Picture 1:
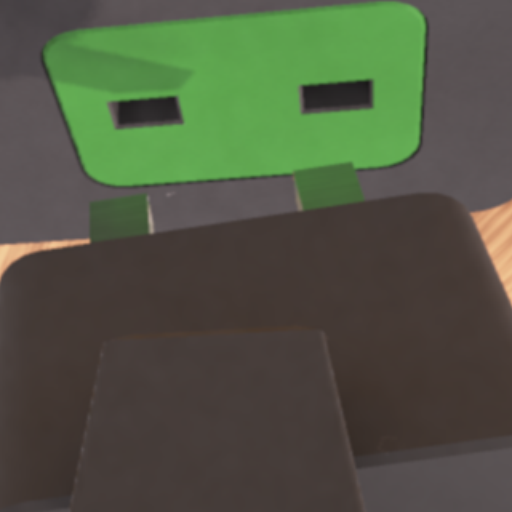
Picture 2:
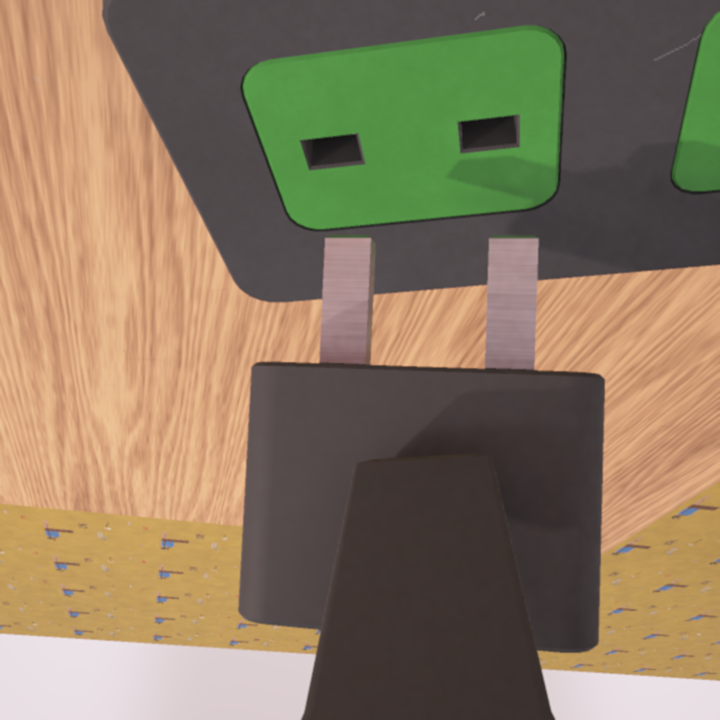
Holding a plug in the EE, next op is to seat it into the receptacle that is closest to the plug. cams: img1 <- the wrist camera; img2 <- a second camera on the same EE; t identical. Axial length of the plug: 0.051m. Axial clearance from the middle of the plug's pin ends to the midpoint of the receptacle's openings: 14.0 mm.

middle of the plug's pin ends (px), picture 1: (221, 194)
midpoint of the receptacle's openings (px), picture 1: (240, 105)
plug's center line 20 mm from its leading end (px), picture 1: (240, 309)
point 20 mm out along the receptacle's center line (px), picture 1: (246, 259)
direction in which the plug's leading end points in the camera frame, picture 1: [-0.02, -0.53, 0.85]
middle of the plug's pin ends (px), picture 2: (430, 237)
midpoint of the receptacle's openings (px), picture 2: (410, 143)
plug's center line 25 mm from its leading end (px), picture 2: (423, 423)
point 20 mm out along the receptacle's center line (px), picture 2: (412, 256)
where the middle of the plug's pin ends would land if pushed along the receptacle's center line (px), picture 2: (428, 161)
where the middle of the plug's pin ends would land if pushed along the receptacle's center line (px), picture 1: (218, 87)
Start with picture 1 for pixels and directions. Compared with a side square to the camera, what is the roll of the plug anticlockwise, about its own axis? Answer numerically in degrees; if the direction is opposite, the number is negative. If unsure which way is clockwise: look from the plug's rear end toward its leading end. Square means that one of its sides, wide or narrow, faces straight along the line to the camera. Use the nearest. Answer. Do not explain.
0
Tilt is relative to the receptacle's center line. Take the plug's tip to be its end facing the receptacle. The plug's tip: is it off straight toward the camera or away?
Away, by 27°.
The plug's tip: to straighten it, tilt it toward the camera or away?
Toward, by 27°.
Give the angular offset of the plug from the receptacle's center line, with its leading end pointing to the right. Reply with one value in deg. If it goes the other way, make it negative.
-4
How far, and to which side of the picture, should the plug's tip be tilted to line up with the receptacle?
4° to the right
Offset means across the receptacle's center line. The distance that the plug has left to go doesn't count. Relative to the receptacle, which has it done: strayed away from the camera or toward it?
toward
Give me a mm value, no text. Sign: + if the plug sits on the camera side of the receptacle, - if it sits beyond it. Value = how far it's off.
3.7
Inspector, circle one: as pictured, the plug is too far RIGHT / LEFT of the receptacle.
Left
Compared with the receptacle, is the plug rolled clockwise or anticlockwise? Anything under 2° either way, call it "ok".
ok
